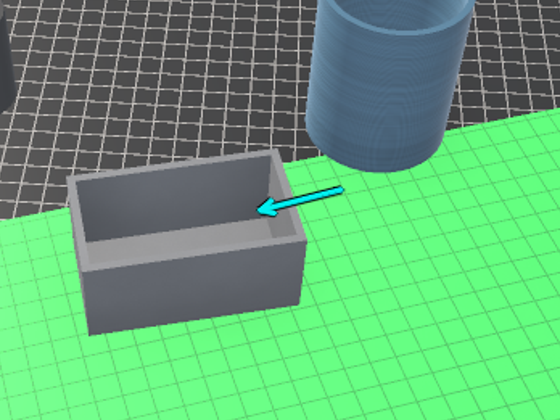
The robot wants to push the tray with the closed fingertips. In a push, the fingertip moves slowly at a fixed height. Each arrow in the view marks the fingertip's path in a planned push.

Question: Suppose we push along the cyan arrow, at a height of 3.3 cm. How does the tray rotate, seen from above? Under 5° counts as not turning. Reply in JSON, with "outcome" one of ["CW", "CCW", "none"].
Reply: {"outcome": "none"}
